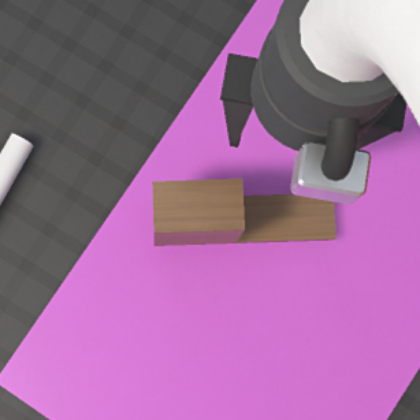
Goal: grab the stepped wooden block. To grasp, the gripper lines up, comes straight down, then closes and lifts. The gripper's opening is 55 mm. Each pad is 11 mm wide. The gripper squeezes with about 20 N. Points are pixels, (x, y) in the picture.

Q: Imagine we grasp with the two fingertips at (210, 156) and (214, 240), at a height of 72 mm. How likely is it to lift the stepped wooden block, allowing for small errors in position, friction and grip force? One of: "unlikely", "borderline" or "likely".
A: borderline
